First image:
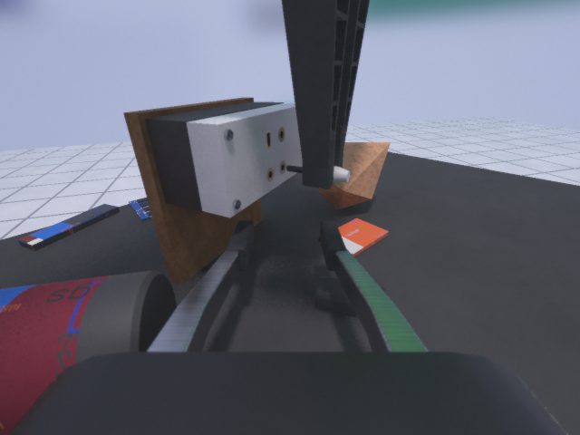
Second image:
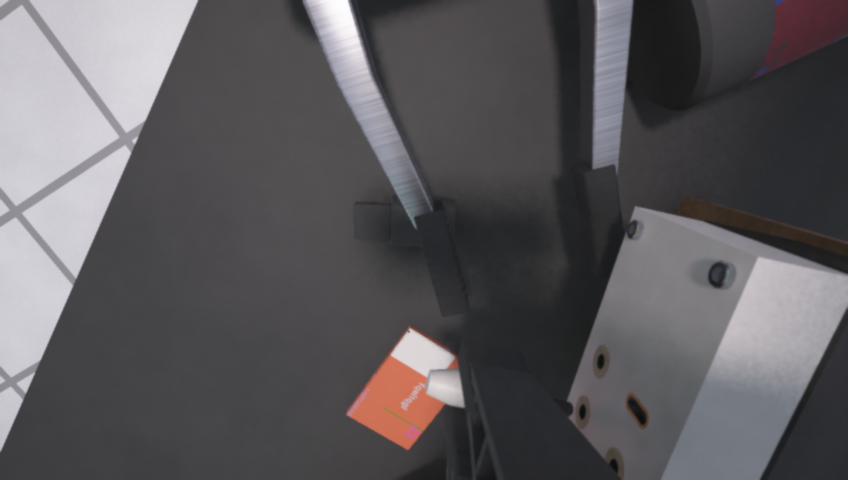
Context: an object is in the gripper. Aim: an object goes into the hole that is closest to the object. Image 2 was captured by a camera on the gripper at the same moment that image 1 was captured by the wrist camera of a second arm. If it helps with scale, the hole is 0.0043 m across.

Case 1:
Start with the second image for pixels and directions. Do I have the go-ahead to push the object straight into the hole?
Yes. It's lined up and straight, so push it straight in.
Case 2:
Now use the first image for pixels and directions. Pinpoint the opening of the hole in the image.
(282, 167)
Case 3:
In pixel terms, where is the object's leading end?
(287, 168)
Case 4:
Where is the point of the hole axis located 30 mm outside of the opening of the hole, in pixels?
(325, 173)
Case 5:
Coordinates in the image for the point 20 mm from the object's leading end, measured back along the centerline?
(315, 171)
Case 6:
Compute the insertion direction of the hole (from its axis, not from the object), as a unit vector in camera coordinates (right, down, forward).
[-0.89, -0.19, 0.42]
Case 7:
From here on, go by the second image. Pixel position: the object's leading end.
(571, 409)
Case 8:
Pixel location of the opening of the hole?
(582, 411)
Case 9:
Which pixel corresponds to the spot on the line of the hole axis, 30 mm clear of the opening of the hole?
(479, 391)
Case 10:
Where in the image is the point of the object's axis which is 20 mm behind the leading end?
(502, 396)
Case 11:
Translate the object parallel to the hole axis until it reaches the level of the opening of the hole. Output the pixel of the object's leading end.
(582, 411)
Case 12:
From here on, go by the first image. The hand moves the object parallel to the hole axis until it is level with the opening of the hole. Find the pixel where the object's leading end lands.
(282, 167)
